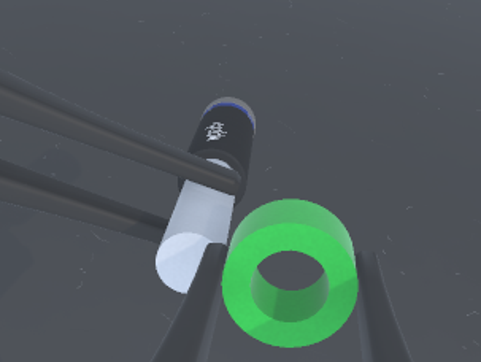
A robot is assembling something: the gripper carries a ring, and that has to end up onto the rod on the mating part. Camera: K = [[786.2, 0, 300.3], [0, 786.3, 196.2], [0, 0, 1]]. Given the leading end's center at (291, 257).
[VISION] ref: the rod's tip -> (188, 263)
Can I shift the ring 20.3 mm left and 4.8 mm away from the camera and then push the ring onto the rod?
Yes. It's already straight, so go ahead.
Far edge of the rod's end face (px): (185, 293)
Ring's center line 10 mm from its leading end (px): (290, 278)
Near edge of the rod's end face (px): (192, 232)
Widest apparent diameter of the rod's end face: 67 px
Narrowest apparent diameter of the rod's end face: 60 px
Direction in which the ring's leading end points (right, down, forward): [0.01, -0.32, 0.95]
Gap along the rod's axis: 1.8 mm
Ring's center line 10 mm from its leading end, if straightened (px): (292, 278)
